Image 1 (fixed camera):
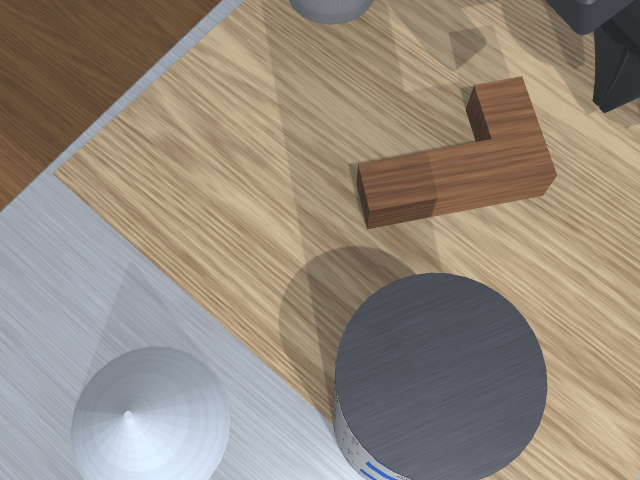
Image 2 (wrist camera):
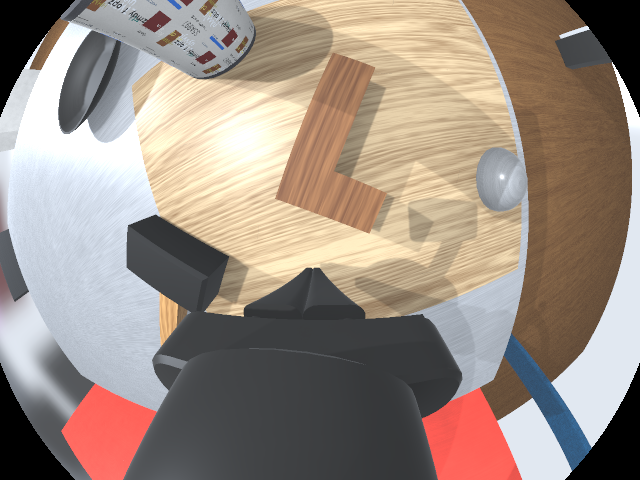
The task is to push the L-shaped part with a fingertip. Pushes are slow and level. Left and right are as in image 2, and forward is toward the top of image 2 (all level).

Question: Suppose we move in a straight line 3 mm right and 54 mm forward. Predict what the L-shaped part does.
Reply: It slides along with almost no turn.

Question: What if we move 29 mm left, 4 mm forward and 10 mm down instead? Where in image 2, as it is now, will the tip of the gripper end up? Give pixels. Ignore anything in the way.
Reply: (273, 259)
